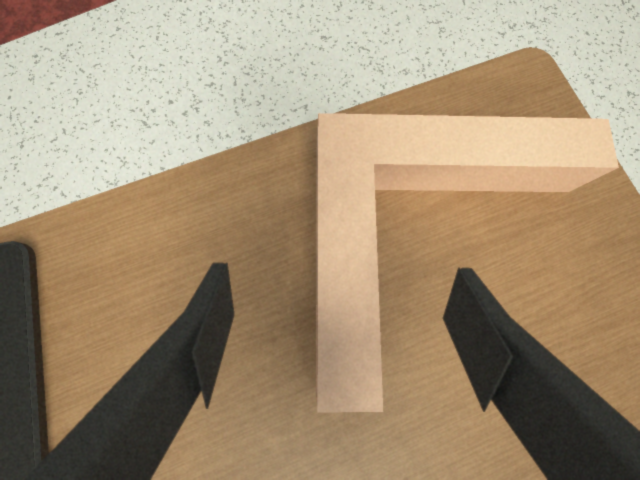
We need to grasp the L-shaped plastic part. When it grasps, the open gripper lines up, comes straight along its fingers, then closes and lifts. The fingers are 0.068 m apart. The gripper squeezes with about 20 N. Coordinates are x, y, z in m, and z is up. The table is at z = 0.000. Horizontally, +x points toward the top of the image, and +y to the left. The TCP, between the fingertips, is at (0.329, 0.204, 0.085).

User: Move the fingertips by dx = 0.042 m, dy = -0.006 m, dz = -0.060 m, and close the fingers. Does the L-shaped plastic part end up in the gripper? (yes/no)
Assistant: yes

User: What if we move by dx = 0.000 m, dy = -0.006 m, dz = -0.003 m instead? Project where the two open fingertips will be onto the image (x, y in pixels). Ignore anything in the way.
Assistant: (253, 290) and (464, 294)

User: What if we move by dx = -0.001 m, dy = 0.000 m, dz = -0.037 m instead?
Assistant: (250, 300) and (414, 303)

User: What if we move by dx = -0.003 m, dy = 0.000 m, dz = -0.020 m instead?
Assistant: (243, 302) and (428, 305)

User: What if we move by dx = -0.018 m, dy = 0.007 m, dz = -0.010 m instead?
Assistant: (214, 347) and (422, 350)
